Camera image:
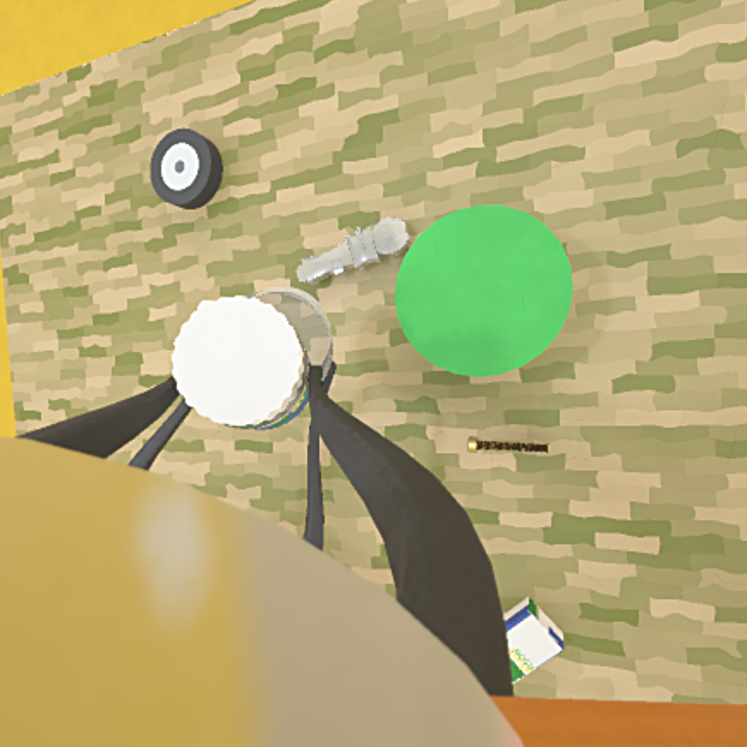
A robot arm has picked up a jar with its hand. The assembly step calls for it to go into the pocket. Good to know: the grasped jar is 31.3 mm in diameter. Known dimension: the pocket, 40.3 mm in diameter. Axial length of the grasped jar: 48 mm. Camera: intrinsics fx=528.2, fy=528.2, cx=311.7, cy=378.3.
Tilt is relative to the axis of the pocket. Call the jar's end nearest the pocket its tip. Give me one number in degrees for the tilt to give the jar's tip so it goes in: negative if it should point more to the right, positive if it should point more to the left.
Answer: +1.7°

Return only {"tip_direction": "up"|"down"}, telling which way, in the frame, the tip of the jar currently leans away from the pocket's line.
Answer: {"tip_direction": "down"}

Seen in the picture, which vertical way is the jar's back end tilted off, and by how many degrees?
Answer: Up, 17.3°

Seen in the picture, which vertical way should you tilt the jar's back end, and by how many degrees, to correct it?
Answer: Down, 17.3°

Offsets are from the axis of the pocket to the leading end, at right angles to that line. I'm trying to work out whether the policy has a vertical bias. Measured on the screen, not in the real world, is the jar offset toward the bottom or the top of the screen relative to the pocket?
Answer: Bottom

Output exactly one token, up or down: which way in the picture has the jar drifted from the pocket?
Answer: down
